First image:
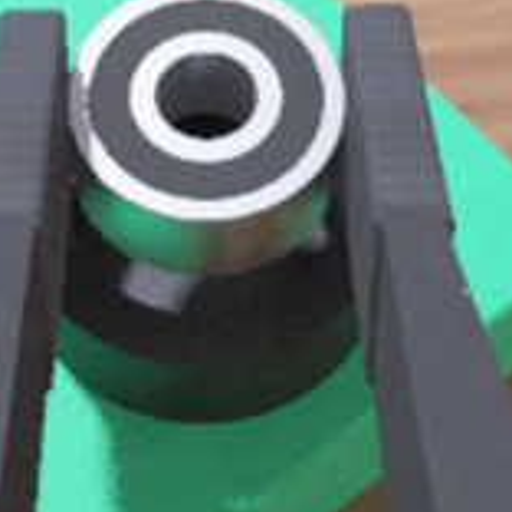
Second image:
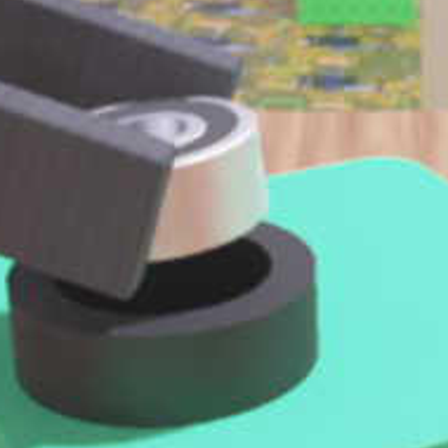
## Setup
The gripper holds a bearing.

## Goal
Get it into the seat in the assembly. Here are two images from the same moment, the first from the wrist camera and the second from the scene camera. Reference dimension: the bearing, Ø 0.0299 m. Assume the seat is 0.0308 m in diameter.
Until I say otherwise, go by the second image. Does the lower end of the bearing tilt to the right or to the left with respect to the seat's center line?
Right
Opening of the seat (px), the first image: (202, 196)
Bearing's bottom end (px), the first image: (205, 155)
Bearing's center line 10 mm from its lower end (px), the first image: (206, 108)
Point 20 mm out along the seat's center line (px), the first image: (201, 91)
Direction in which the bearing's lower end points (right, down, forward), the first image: [-0.04, 0.57, 0.82]
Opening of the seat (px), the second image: (163, 267)
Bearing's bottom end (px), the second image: (161, 217)
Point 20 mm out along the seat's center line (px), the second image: (153, 134)
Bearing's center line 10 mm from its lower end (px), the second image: (149, 150)
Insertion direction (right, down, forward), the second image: [-0.01, 0.91, 0.41]
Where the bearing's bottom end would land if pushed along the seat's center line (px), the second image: (164, 269)
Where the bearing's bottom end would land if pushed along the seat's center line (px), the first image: (205, 194)
